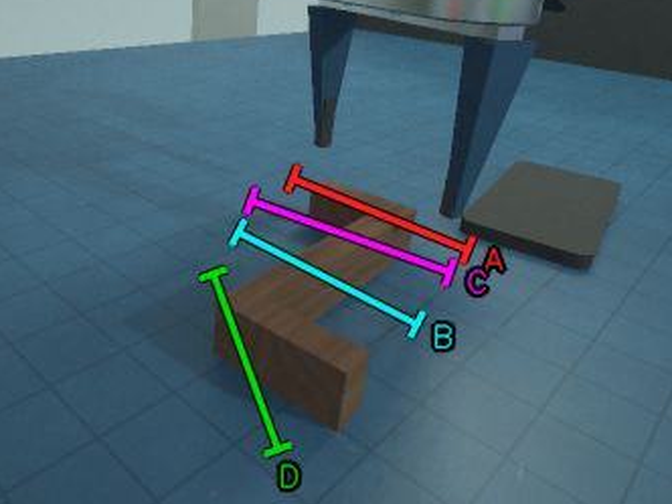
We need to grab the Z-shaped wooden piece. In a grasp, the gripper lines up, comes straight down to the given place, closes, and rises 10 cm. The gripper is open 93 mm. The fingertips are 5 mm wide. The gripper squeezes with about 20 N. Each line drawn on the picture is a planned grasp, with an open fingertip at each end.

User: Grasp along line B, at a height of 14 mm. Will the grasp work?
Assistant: Yes
